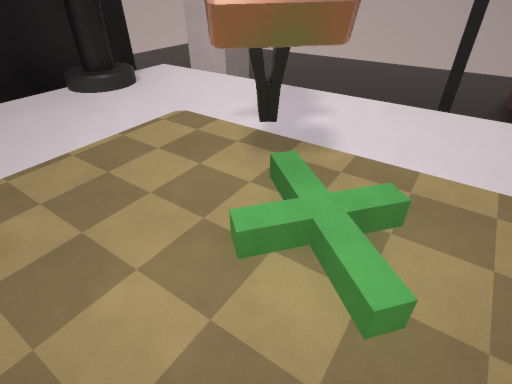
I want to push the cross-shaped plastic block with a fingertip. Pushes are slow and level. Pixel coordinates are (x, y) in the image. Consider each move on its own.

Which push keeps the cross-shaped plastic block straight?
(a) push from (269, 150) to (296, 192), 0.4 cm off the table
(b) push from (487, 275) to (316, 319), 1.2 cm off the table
(a)

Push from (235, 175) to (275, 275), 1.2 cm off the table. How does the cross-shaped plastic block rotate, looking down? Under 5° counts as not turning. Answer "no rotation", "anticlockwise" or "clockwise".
anticlockwise

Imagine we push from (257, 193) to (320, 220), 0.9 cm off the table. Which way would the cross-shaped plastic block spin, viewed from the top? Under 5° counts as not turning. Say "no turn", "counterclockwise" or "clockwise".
no turn

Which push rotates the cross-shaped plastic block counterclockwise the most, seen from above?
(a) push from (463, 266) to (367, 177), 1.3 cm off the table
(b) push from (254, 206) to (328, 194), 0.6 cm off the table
(a)
